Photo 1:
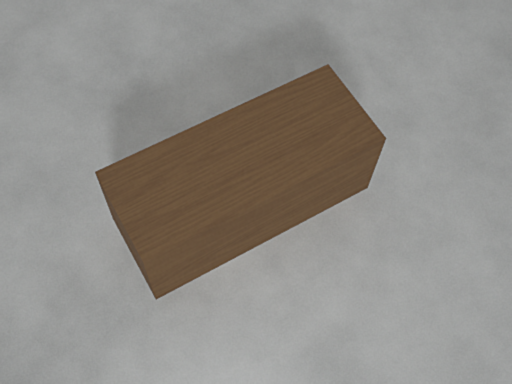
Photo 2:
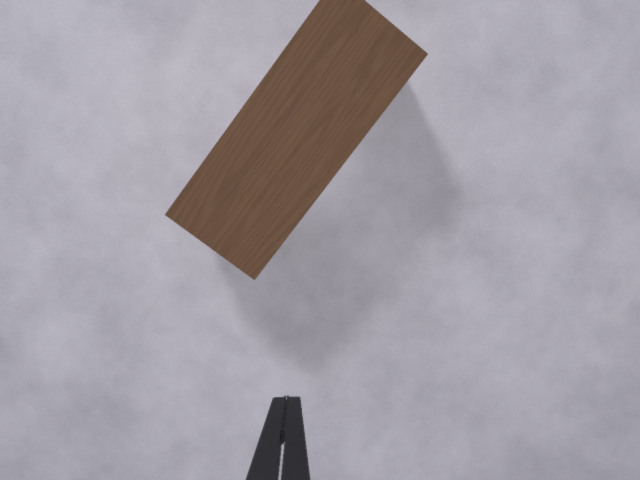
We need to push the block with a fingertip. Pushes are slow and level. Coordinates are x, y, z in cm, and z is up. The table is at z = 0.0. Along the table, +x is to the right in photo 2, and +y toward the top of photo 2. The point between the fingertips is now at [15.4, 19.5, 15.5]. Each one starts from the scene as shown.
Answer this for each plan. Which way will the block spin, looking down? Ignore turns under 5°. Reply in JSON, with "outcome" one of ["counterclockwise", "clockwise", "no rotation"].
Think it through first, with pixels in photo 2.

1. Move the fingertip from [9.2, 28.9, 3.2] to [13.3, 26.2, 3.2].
Center of mass: [295, 138]
Path: [189, 146] to [259, 193]
Looking along the push, its line passes 3.9 cm right of the center of mass.
Pushing on the right turns it counterclockwise.
Answer: {"outcome": "counterclockwise"}

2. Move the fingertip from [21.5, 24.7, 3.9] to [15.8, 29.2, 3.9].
Center of mass: [295, 138]
Path: [399, 219] to [301, 141]
Looking along the push, its line passes 0.1 cm right of the center of mass.
That leaves almost no lever to turn it.
Answer: {"outcome": "no rotation"}

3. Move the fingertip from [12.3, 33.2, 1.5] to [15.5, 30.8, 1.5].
Center of mass: [295, 138]
Path: [244, 74] to [297, 116]
Looking along the push, its line passes 1.2 cm left of the center of mass.
Pushing on the left turns it clockwise.
Answer: {"outcome": "clockwise"}

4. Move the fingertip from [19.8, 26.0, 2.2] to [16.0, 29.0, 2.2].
Center of mass: [295, 138]
Path: [367, 194] to [305, 145]
The line of the push goes through the center of mass.
That leaves almost no lever to turn it.
Answer: {"outcome": "no rotation"}

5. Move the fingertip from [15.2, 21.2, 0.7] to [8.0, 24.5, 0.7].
Center of mass: [295, 138]
Path: [294, 265] to [183, 217]
Looking along the push, its line passes 7.5 cm left of the center of mass.
Pushing on the left turns it clockwise.
Answer: {"outcome": "clockwise"}

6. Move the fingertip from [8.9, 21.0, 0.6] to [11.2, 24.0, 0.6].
Center of mass: [295, 138]
Path: [200, 268] to [233, 223]
The line of the push goes through the center of mass.
That leaves almost no lever to turn it.
Answer: {"outcome": "no rotation"}

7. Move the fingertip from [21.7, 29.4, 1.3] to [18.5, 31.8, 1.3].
Center of mass: [295, 138]
Path: [395, 140] to [345, 99]
Looking along the push, its line passes 3.8 cm right of the center of mass.
Pushing on the right turns it counterclockwise.
Answer: {"outcome": "counterclockwise"}

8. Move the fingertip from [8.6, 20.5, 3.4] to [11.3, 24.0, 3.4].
Center of mass: [295, 138]
Path: [185, 287] to [227, 230]
Looking along the push, its line passes 0.1 cm right of the center of mass.
That leaves almost no lever to turn it.
Answer: {"outcome": "no rotation"}
